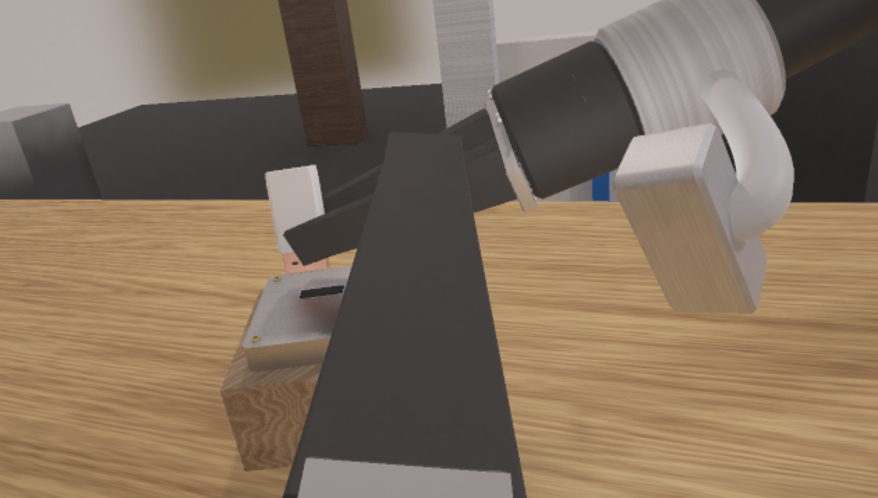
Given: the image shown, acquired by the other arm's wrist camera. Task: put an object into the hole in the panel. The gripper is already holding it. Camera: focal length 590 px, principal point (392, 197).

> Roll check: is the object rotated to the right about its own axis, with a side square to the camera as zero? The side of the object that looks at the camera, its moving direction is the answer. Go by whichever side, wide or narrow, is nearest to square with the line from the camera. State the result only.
no
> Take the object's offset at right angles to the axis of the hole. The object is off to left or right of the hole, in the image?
Left
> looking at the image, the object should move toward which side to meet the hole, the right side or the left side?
the right side
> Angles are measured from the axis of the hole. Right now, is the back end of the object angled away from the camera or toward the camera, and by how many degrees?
Away from the camera, 15 degrees
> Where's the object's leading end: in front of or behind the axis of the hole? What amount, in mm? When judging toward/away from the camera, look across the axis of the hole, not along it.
9.6 mm behind
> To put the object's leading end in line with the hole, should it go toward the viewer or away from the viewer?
toward
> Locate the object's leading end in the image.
(308, 270)
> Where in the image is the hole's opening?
(322, 291)
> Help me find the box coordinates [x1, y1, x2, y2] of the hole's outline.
[299, 284, 344, 298]
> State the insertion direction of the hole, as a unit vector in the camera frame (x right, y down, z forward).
[0.14, 0.92, 0.36]
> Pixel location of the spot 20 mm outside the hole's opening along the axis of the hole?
(314, 256)
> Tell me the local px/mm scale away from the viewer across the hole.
1.0
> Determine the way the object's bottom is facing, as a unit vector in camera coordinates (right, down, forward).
[0.15, 0.98, 0.11]
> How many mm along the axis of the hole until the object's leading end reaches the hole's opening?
8.7 mm
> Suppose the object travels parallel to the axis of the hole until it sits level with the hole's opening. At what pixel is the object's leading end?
(311, 284)
